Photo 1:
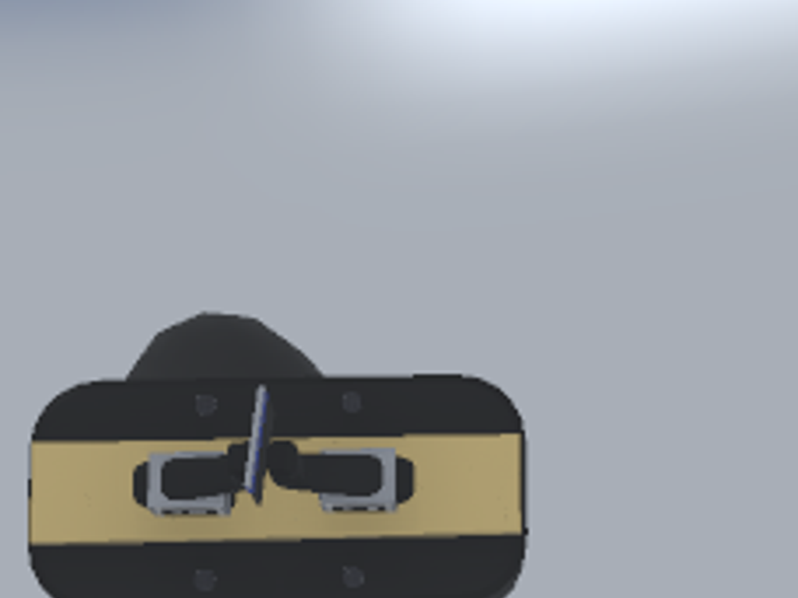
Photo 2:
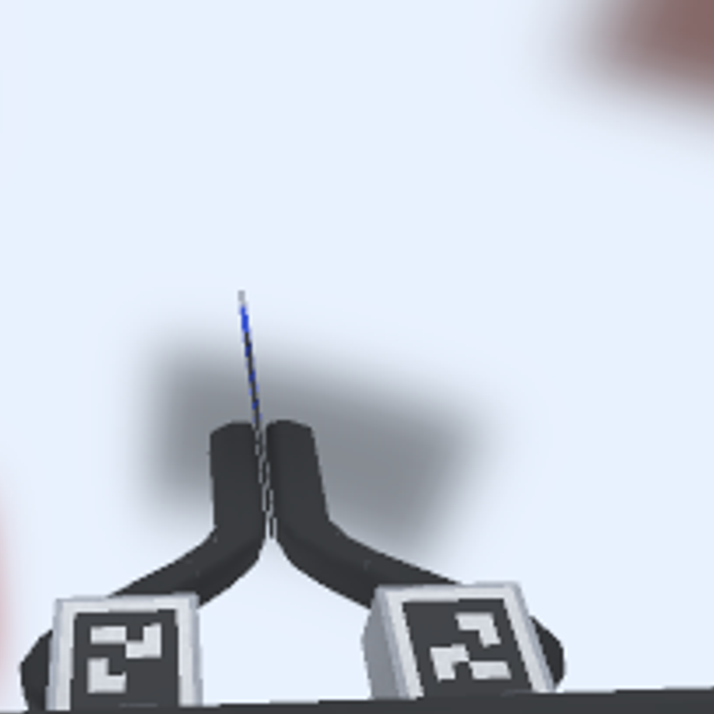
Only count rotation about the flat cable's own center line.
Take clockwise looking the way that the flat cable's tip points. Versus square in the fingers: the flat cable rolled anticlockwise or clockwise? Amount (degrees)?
anticlockwise, 8 degrees

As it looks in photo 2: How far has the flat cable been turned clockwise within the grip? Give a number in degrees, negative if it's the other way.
-8

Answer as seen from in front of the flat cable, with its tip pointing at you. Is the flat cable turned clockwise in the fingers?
yes
